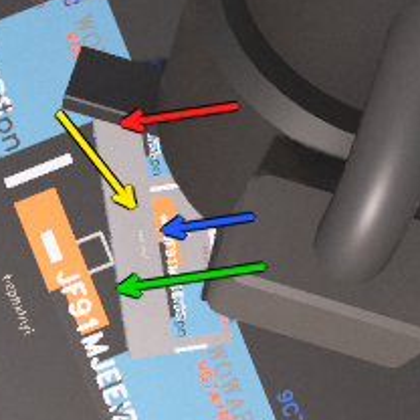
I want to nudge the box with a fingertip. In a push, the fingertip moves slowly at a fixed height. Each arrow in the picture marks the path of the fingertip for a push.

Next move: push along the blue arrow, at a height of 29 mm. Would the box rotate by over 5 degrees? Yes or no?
No
